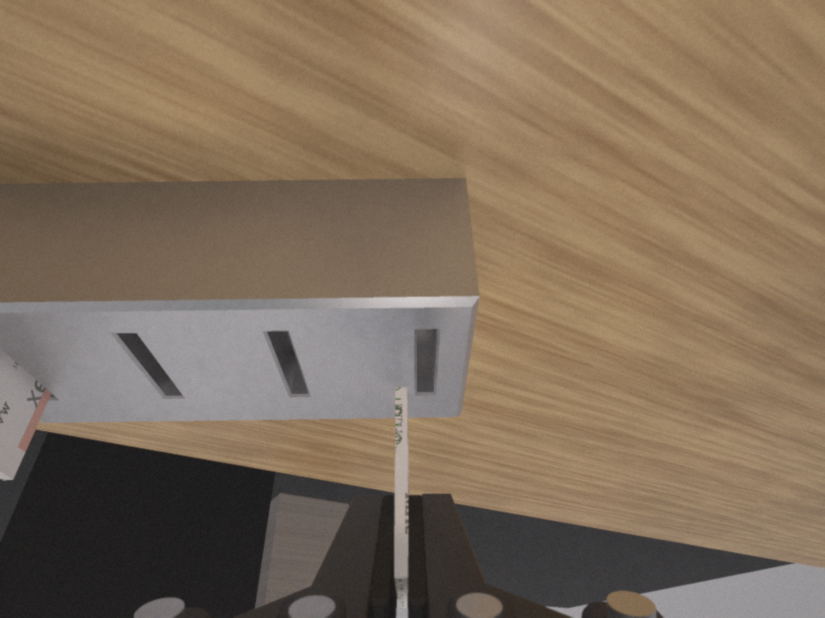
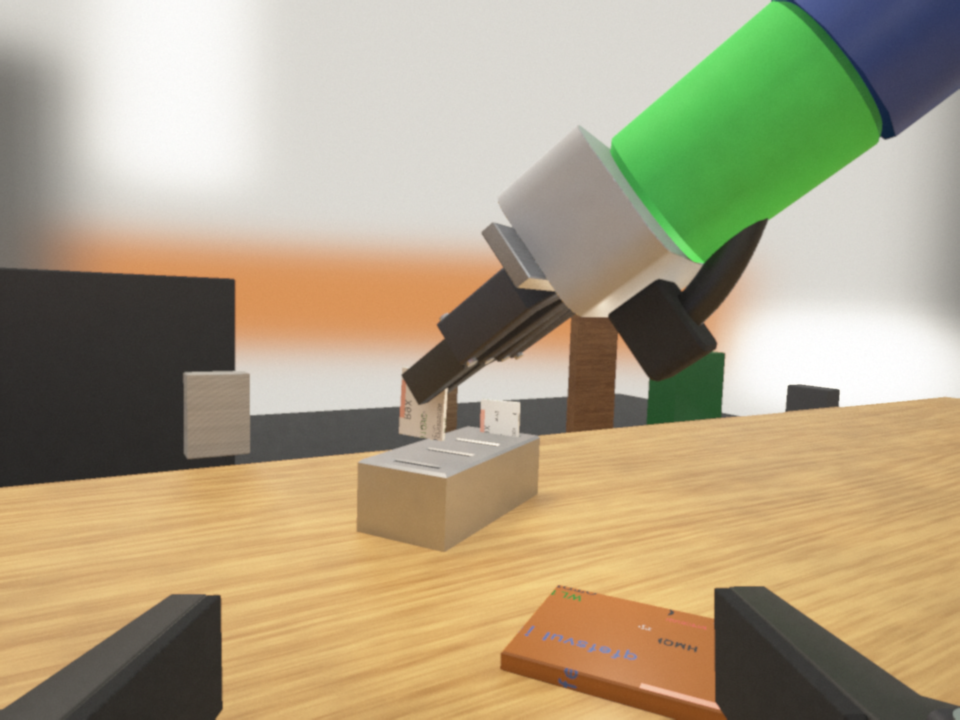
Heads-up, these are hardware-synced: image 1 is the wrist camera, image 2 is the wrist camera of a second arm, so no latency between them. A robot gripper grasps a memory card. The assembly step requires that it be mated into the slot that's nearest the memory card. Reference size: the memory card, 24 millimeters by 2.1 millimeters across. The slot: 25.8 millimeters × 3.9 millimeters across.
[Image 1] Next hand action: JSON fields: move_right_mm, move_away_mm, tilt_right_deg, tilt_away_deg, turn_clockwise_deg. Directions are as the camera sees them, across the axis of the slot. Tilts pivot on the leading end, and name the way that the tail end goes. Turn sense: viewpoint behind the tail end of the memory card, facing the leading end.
{"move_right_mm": 5.0, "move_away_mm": -0.9, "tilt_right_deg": 0, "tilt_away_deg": 2, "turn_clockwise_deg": 0}
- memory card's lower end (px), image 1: [402, 417]
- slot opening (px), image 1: [426, 365]
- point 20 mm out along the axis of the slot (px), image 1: [429, 455]
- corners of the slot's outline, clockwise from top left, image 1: [416, 330], [437, 330], [433, 394], [416, 394]
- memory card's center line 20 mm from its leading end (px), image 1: [402, 519]
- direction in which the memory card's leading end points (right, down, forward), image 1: [-0.01, -0.78, 0.63]
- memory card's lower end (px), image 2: [421, 437]
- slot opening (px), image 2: [416, 463]
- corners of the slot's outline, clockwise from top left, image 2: [391, 460], [395, 458], [442, 466], [438, 468]
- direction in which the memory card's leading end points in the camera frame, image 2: [-0.06, 0.99, 0.10]
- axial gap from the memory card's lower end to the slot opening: 11.5 mm
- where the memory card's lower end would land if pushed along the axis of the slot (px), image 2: [420, 461]
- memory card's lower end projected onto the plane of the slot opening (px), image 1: [402, 367]
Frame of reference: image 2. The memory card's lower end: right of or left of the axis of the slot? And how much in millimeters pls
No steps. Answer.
1.9 mm right
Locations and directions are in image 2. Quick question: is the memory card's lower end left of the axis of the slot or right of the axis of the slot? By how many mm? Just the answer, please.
1.9 mm right
